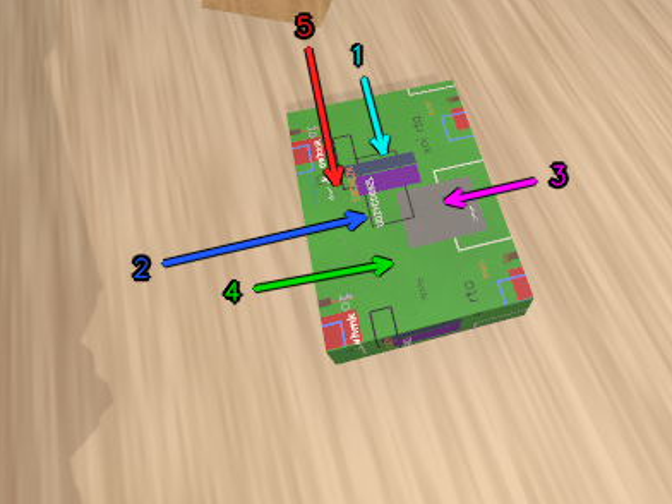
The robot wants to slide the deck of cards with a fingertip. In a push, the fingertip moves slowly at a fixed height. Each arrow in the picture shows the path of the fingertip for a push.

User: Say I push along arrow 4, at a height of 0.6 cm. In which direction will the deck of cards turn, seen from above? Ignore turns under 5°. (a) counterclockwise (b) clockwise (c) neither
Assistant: a
